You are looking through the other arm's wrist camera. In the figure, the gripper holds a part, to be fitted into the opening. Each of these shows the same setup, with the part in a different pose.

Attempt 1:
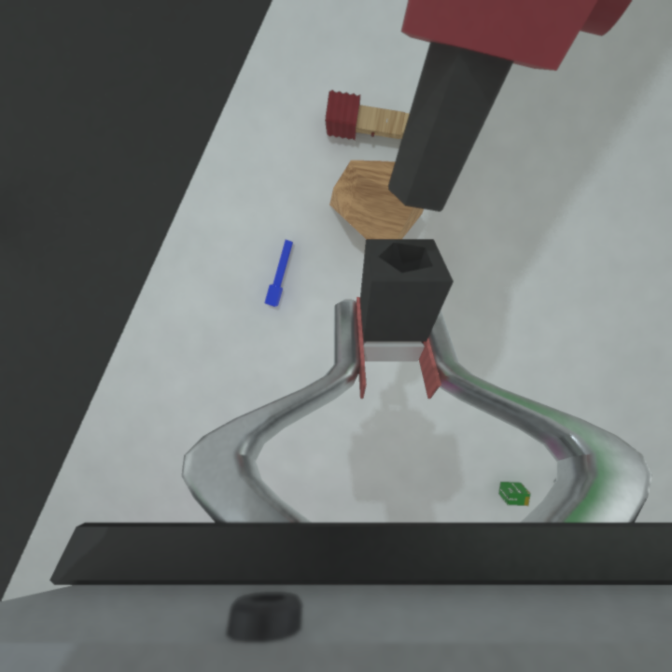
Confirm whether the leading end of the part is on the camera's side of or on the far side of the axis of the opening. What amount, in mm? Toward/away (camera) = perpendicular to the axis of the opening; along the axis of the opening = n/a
1.8 mm to the far side
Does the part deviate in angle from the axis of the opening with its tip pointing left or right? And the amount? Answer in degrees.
9 deg left
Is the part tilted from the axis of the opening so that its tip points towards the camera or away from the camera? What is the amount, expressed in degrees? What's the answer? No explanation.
3 deg towards
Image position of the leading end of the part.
(417, 198)
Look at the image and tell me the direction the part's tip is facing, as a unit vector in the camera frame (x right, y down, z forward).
[-0.16, 0.63, 0.76]

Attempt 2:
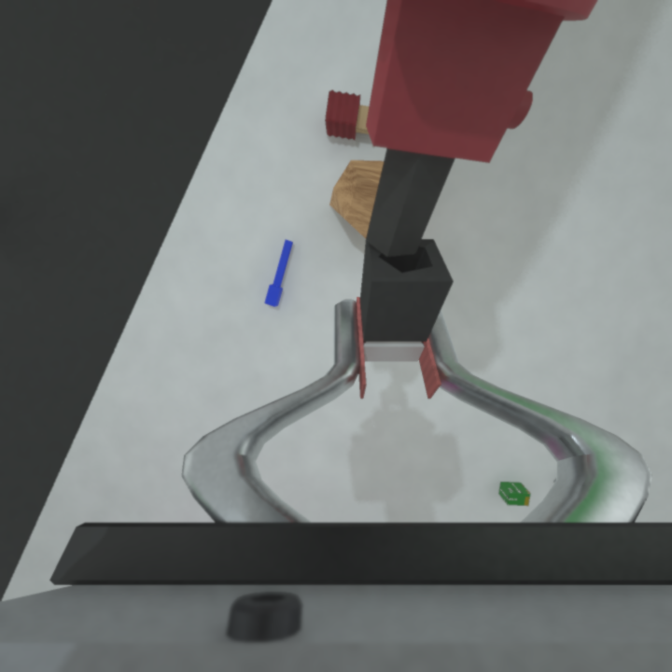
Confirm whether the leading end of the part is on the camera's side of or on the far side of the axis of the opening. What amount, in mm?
2.4 mm to the far side
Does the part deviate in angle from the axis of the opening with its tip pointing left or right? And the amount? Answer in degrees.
7 deg left
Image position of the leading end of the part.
(391, 243)
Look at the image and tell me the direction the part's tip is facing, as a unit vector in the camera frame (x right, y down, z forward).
[-0.12, 0.62, 0.77]

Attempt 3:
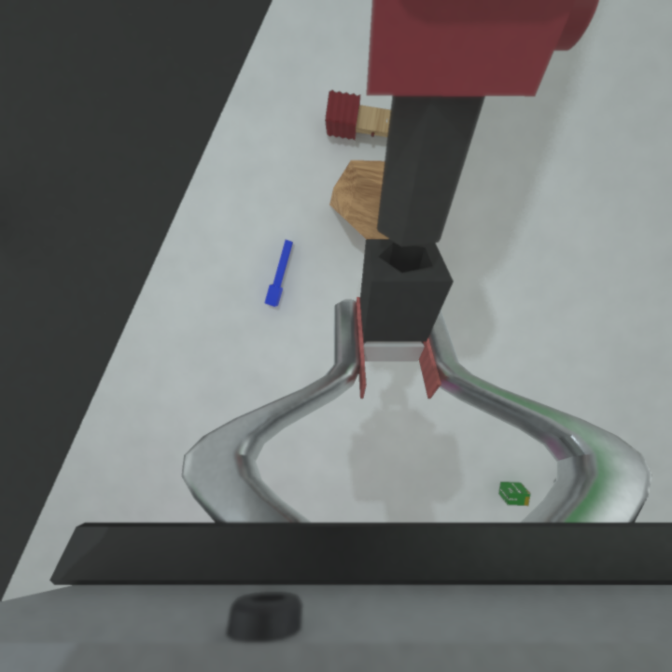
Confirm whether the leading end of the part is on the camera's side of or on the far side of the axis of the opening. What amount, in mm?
3.6 mm to the camera's side
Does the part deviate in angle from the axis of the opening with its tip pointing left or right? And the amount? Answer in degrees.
1 deg right
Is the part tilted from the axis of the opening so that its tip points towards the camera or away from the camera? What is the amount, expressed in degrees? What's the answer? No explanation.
3 deg towards
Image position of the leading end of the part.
(409, 232)
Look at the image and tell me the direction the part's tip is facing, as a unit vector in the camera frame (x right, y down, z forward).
[0.00, 0.68, 0.73]

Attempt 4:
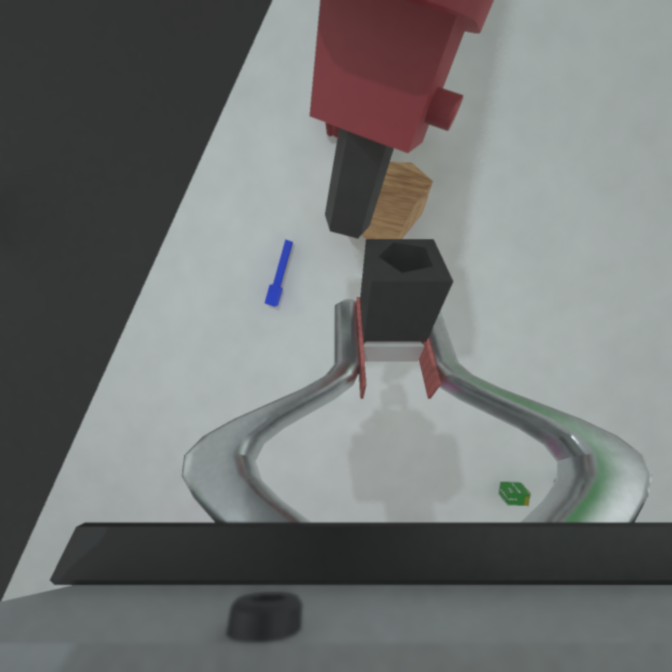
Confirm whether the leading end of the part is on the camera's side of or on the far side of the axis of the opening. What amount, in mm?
6.9 mm to the far side
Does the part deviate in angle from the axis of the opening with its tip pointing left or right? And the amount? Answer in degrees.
11 deg left
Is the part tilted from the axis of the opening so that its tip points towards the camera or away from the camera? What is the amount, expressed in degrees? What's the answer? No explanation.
2 deg towards
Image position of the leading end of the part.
(345, 225)
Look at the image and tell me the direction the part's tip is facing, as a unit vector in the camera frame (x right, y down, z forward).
[-0.20, 0.62, 0.76]

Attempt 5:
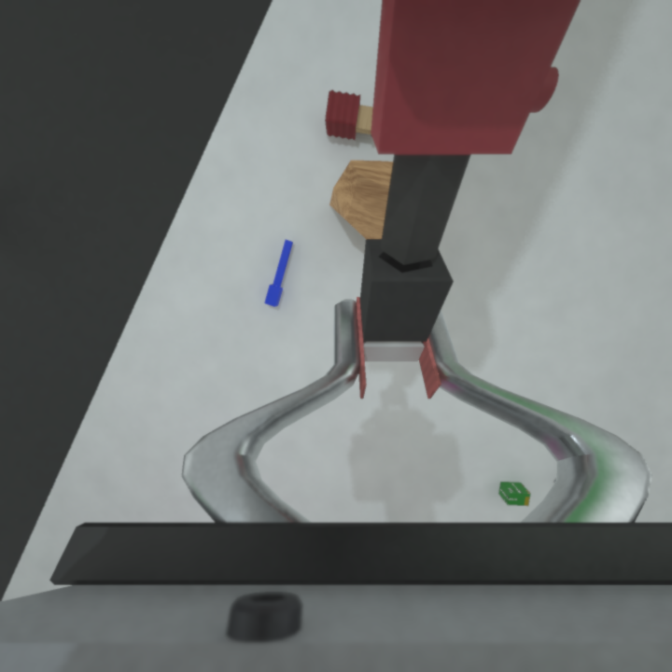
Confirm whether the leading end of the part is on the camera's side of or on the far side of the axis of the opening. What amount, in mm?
0.0 mm
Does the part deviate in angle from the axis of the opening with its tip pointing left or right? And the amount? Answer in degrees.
0 deg
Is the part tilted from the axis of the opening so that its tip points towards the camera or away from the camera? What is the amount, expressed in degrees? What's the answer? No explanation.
0 deg
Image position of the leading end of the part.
(407, 249)
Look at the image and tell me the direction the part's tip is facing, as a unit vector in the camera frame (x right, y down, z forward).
[0.00, 0.64, 0.77]
